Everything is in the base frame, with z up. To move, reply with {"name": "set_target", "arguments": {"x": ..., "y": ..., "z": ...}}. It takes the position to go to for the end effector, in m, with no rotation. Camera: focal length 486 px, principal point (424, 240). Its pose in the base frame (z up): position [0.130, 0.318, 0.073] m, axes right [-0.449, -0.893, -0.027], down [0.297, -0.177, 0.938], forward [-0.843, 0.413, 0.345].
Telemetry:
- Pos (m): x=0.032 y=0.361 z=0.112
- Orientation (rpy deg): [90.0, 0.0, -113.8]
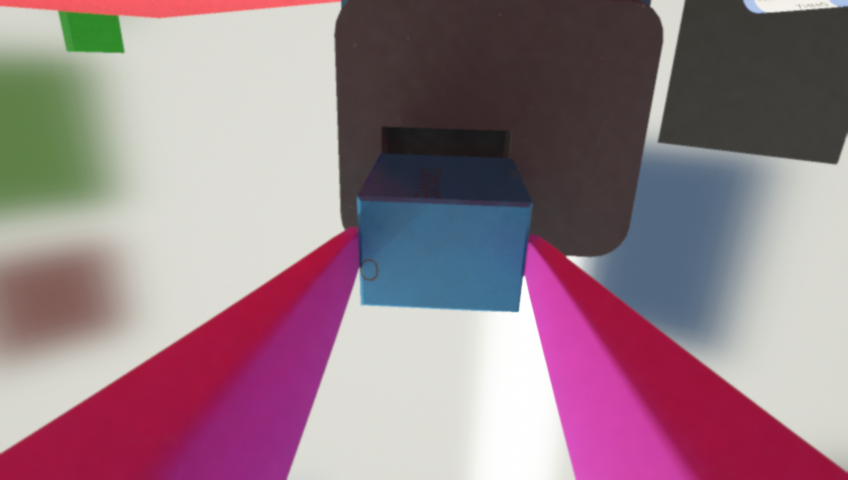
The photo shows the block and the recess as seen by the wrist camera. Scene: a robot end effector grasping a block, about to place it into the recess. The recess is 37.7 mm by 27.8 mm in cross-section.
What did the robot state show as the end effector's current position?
x=0.032 y=0.361 z=0.112
